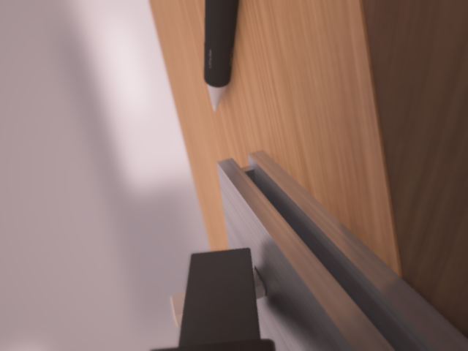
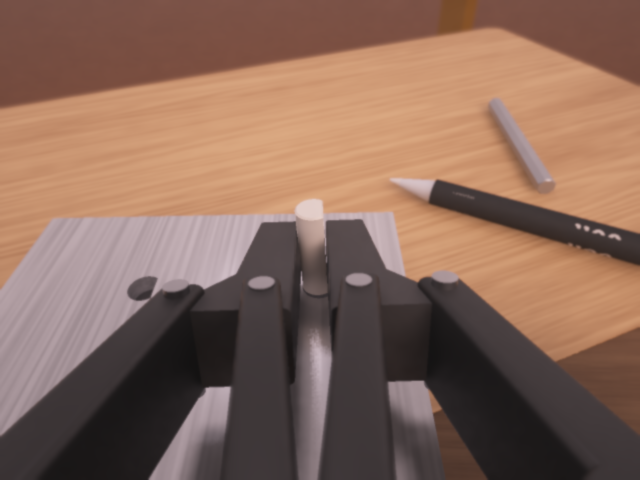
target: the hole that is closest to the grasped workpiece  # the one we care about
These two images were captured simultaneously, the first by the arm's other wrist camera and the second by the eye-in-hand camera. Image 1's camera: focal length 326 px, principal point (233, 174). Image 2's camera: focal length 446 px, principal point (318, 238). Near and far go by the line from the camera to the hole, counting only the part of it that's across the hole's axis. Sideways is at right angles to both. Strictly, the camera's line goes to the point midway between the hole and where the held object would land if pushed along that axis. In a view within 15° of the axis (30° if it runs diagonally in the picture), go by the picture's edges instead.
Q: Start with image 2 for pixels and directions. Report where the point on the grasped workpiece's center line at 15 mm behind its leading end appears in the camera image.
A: (315, 241)
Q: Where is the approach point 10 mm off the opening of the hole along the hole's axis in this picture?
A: (318, 259)
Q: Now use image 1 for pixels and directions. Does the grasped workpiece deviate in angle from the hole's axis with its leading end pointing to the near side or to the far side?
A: near side
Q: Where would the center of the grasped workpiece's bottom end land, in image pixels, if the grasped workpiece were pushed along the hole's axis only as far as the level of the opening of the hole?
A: (260, 281)
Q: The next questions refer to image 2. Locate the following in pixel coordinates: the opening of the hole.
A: (319, 285)
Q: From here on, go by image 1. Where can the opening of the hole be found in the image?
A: (260, 280)
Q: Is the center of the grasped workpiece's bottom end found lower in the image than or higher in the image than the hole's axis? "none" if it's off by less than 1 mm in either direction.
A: none
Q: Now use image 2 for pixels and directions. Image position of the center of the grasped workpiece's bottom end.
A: (318, 284)
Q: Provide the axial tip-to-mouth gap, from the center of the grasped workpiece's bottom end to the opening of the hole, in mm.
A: 0.4
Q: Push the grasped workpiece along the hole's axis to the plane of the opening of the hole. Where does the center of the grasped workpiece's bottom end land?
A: (318, 285)
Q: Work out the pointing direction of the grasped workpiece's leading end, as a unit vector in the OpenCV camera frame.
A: [0.06, 0.78, 0.62]
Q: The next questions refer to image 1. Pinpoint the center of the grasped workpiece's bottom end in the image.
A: (259, 281)
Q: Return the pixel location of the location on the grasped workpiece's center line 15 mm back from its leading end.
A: (209, 299)
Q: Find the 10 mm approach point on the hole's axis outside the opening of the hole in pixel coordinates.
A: (228, 292)
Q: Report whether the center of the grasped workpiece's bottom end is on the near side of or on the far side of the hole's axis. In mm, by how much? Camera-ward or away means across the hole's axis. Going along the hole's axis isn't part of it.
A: 0.1 mm to the far side
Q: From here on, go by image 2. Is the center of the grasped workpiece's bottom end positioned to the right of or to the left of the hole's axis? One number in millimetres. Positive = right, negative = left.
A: -0.2
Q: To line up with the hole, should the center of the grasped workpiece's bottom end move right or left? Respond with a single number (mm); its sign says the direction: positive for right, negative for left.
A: 0.2
